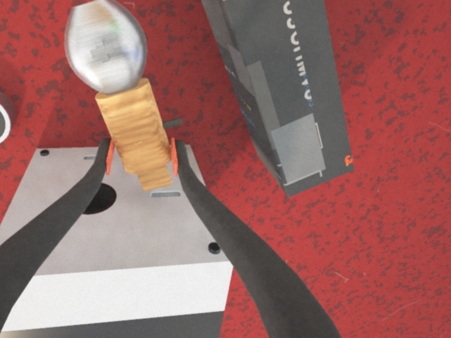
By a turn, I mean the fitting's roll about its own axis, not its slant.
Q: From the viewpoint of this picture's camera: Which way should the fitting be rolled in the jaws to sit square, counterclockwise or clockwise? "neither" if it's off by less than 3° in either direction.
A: neither
